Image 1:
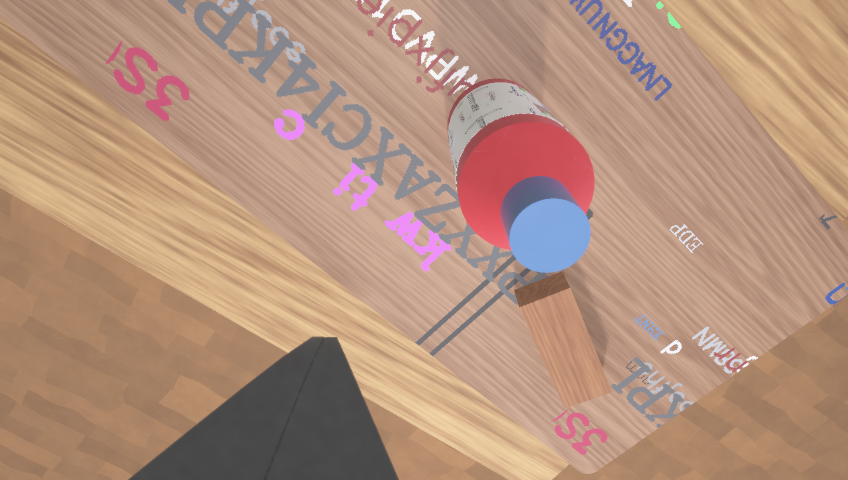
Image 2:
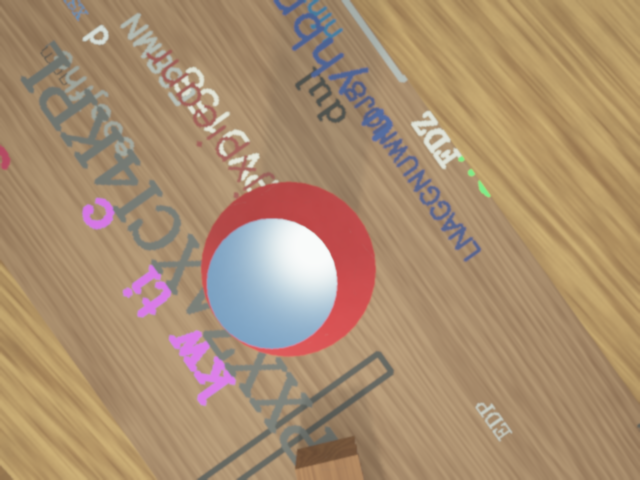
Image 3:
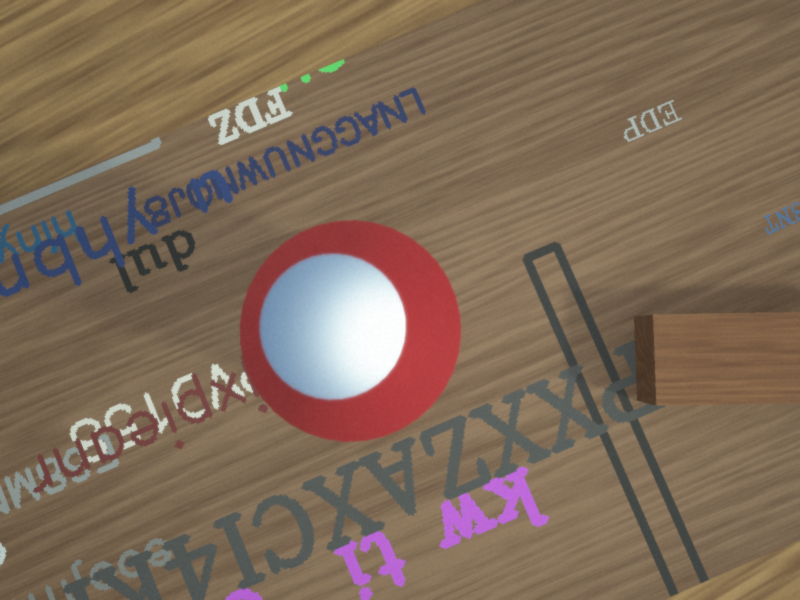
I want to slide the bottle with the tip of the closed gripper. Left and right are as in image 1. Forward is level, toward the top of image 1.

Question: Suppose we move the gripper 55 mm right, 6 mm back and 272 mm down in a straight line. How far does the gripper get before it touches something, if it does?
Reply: About 145 mm
